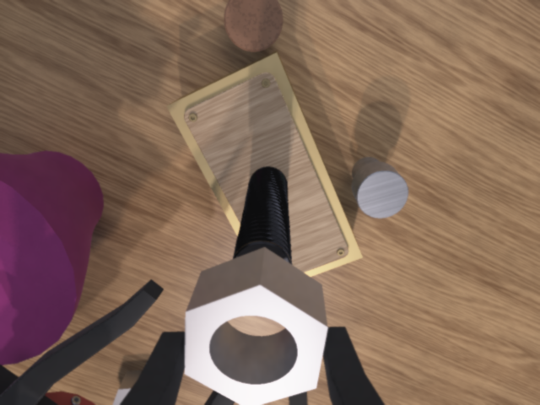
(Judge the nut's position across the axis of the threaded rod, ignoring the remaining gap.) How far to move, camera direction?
1.4 mm away from the camera.
